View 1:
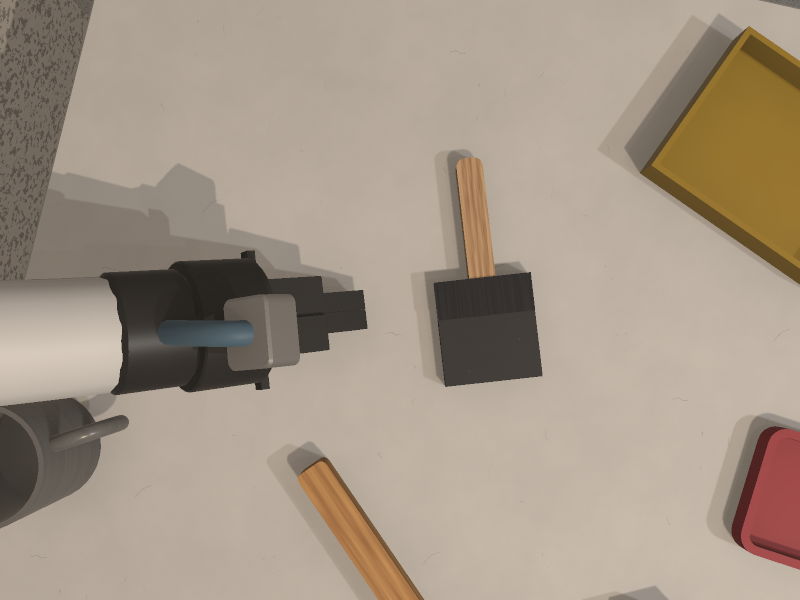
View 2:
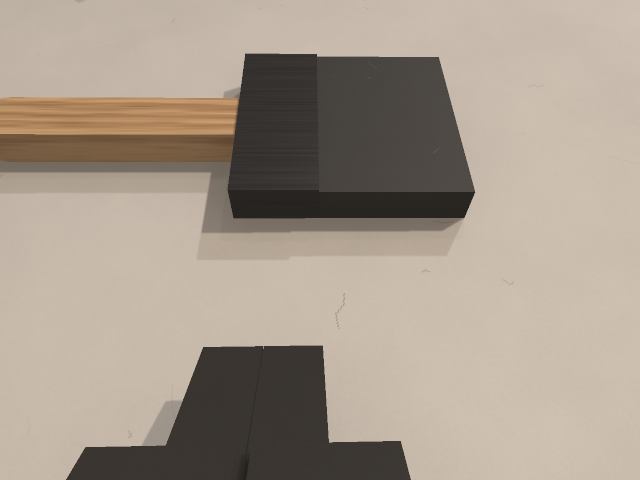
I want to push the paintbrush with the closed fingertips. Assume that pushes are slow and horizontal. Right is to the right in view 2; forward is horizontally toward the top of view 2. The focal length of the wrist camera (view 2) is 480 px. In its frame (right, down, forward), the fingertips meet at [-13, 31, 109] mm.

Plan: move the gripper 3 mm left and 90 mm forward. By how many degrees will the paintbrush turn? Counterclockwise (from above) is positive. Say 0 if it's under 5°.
0
